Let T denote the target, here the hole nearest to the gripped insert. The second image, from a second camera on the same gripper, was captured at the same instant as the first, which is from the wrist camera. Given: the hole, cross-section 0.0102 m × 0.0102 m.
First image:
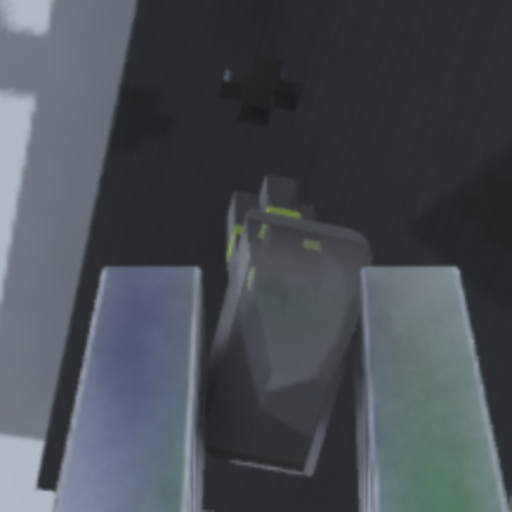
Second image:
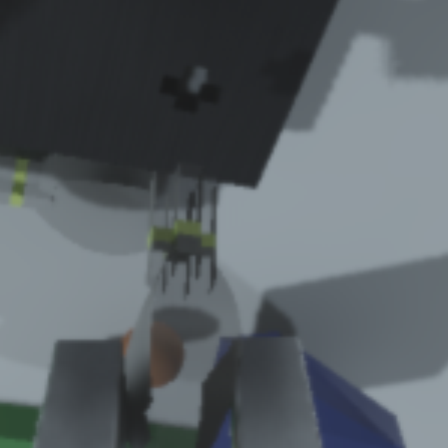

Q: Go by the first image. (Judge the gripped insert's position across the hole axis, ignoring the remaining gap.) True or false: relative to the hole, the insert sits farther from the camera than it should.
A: True
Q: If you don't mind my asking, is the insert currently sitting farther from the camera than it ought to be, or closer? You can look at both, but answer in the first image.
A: farther
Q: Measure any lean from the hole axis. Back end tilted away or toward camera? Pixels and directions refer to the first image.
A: toward
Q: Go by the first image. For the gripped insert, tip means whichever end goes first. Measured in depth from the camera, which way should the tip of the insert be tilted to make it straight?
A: Toward the camera
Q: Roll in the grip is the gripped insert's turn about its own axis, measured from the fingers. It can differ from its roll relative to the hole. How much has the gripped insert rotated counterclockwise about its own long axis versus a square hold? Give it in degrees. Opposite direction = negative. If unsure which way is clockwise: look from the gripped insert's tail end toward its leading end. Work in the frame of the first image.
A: -14
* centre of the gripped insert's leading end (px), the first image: (270, 212)
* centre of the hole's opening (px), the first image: (261, 90)
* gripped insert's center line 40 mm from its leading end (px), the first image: (285, 389)
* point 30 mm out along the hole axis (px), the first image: (270, 229)
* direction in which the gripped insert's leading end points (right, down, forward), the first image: [-0.04, -0.41, 0.91]
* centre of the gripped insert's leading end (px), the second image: (184, 178)
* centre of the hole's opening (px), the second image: (191, 89)
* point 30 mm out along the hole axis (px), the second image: (184, 231)
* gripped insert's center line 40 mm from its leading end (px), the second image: (175, 432)
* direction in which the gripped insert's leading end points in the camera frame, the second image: [0.03, -0.92, 0.40]
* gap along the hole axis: 22 mm
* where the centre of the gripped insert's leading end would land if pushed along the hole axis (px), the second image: (189, 75)
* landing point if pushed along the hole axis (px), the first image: (264, 111)
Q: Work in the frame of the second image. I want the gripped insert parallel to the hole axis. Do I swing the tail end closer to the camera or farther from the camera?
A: closer
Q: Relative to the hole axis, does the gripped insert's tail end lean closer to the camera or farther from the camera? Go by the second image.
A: farther
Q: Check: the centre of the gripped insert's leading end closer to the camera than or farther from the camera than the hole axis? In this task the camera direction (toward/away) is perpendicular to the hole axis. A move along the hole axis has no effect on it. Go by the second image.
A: closer
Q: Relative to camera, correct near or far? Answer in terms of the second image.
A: Far
